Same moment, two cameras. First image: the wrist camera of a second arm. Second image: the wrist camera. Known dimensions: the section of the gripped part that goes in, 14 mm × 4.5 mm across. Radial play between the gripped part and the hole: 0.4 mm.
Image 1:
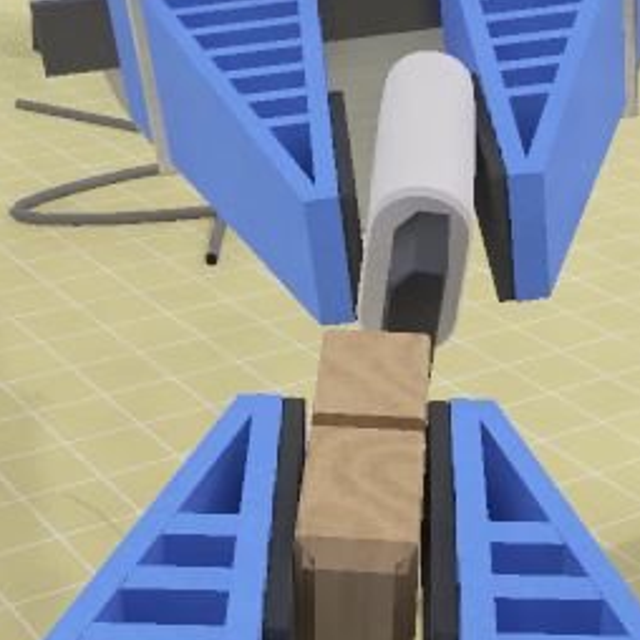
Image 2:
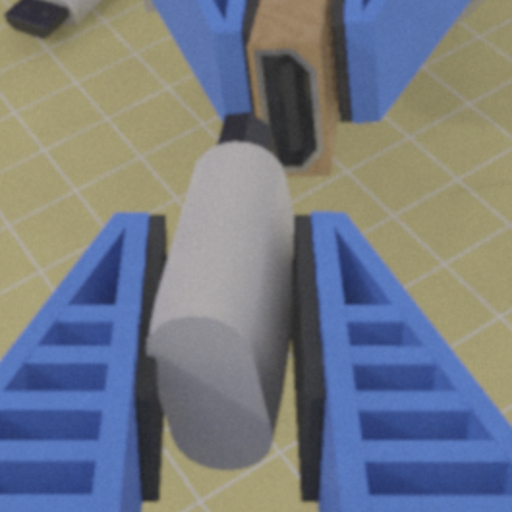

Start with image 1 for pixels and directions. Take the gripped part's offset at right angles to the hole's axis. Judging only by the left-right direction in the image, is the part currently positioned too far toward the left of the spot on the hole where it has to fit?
No
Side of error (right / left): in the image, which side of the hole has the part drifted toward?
Right
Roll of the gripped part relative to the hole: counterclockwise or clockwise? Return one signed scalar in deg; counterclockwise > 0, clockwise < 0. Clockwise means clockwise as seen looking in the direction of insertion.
5
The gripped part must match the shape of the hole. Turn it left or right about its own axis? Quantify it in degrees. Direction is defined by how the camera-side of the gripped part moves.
Left, 5°
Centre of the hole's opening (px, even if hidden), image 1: [374, 423]
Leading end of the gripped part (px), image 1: [409, 338]
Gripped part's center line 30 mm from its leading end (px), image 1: [421, 155]
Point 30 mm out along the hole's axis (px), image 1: [393, 219]
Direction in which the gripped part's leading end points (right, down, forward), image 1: [-0.07, 0.60, -0.79]
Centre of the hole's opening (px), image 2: [290, 112]
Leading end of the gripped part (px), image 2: [259, 167]
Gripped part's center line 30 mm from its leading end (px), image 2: [220, 352]
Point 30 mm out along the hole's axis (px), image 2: [261, 273]
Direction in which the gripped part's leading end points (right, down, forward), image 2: [0.14, -0.54, 0.83]
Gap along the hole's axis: 11.5 mm
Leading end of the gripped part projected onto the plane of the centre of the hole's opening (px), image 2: [270, 113]
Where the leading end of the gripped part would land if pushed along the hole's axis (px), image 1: [403, 425]
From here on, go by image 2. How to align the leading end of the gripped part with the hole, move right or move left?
Right
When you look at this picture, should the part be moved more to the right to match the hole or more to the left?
right
